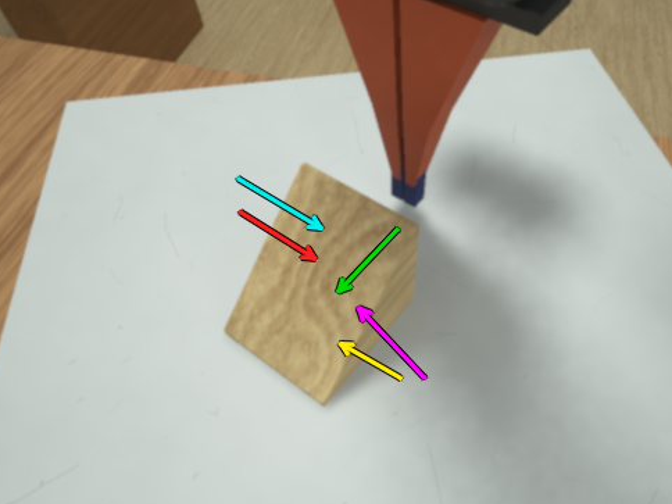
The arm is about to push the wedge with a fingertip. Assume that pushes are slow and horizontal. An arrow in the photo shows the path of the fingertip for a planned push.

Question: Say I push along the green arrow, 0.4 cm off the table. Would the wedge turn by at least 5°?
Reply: No.
